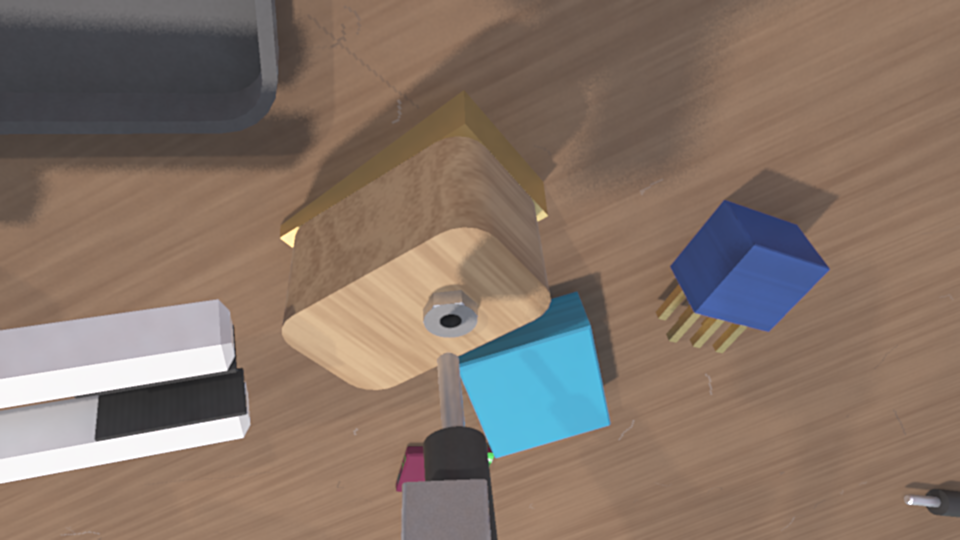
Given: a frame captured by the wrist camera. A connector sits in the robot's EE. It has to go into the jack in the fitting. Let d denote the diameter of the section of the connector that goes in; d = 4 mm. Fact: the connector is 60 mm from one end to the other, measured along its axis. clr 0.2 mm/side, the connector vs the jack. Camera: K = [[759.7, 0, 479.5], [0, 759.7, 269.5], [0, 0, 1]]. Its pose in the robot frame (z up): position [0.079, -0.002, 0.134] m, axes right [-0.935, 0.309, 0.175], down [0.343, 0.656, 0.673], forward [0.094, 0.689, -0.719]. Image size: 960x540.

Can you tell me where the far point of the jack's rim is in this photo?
(451, 328)

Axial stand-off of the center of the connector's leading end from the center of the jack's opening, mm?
6.5 mm

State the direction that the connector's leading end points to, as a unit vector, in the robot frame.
[-0.10, -0.04, -0.99]

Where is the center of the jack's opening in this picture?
(450, 321)

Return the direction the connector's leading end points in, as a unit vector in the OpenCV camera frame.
[-0.10, -0.73, 0.68]

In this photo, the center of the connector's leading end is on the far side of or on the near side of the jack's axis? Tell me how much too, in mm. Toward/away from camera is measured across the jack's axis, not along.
2.4 mm to the far side

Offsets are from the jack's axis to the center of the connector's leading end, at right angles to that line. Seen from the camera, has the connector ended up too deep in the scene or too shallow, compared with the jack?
Too deep

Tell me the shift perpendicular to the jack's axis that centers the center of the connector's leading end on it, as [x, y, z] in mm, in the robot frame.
[-1.6, -2.1, 0.3]

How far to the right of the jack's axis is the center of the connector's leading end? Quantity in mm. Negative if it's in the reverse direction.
-0.9

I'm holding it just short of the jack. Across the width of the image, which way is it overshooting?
To the left.

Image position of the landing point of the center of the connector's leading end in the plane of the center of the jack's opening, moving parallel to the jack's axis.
(446, 329)

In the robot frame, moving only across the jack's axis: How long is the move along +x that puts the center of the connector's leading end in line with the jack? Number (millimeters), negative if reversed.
-1.6

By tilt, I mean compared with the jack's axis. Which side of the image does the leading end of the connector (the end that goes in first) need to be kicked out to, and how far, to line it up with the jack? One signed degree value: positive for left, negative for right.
-2°

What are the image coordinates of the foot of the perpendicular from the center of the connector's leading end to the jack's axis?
(452, 348)

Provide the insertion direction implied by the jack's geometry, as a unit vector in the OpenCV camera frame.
[-0.07, -0.74, 0.67]

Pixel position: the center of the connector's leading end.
(447, 357)

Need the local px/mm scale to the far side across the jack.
3.3
